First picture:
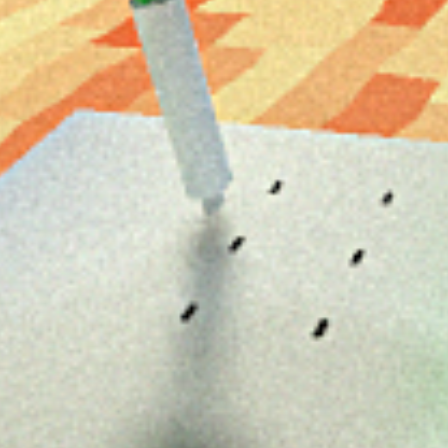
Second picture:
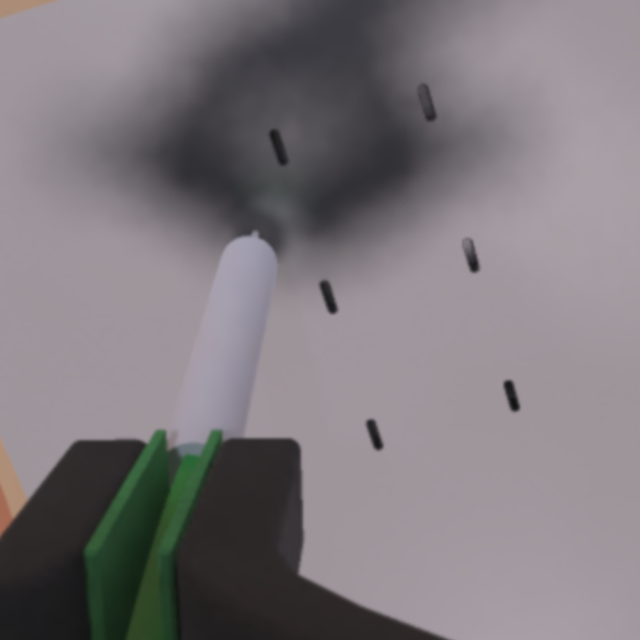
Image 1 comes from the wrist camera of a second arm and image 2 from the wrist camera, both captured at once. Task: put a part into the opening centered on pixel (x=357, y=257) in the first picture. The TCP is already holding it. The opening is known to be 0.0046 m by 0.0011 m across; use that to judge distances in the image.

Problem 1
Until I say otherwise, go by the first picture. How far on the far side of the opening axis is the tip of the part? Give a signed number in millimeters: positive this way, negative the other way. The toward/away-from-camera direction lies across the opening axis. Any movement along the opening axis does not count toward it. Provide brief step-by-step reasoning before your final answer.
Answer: The first picture: tip at [216, 208], opening at [357, 257]
The second picture: tip at [254, 244], opening at [471, 255]
Let g be the gap along the axis, d the offset away from the first picture's camera, and s the offset to the right in the first picture
s ≈ -21.9 mm
In the first picture it looks 8.2 mm out along the axis: 0.88 g + 0.48 d + 0.03 s = 8.2
In the second picture it looks -11.4 mm out along the axis: 0.31 g - 0.93 d - 0.2 s = -11.4
Solving: g = 0.7 mm, d = 17.2 mm
Final answer: 17.2
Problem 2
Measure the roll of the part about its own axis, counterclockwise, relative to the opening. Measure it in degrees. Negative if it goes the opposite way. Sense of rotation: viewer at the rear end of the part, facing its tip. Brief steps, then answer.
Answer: Across its tip, its midline runs from [207, 215] to [224, 201]
Matched to the opening, that would run from [212, 216] to [219, 200]
So it's rolled about 27° clockwise
Final answer: -27
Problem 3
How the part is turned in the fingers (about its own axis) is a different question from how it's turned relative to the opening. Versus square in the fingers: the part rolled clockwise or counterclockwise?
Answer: clockwise
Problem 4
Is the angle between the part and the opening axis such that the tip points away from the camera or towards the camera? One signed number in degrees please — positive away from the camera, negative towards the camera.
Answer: 11
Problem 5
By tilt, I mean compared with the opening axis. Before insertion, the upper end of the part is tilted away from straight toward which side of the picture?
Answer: Left
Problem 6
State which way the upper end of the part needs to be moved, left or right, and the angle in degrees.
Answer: Right, 9 degrees
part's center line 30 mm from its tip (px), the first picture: [171, 53]
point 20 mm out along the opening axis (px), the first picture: [355, 137]
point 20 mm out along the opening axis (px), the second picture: [493, 309]
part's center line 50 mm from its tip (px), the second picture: [172, 568]
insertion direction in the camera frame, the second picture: [-0.02, -0.24, 0.97]
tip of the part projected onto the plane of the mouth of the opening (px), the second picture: [254, 243]
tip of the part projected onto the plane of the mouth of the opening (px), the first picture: [216, 211]
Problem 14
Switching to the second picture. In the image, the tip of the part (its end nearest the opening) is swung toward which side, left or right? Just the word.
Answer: right
